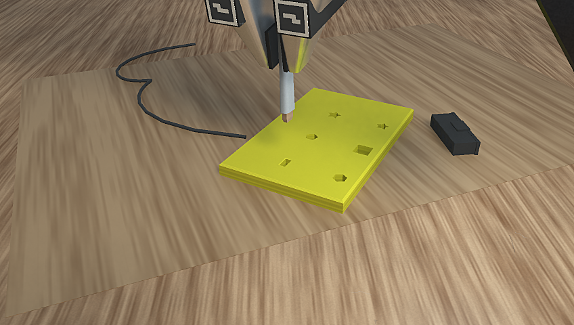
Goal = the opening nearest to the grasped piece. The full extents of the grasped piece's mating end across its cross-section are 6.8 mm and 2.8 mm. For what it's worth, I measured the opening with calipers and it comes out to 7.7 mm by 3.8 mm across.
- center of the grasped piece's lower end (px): [287, 120]
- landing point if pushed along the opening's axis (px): [287, 161]
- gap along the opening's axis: 26.2 mm
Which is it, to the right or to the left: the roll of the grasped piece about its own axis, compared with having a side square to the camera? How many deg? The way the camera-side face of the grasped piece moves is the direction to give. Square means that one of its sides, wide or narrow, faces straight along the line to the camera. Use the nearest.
Unclear from this view: probably between 43.0° left and 6.0° left. A closer look or another angle would help.
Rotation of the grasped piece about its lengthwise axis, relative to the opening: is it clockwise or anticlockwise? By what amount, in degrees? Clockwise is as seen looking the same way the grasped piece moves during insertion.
Hard to tell from this view: probably between 19.0° clockwise and 18.0° anticlockwise. I'd look again from closer, or from another side.
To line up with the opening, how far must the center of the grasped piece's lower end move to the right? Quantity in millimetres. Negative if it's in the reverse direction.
-1.5
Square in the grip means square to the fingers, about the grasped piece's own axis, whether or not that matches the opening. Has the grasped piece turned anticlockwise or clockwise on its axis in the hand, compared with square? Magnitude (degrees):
Can't tell exactly from this view: probably between 14.0° clockwise and 23.0° anticlockwise. A closer look or another angle would help.
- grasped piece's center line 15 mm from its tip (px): [287, 94]
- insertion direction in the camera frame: [0.00, 0.85, 0.53]
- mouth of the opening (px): [285, 162]
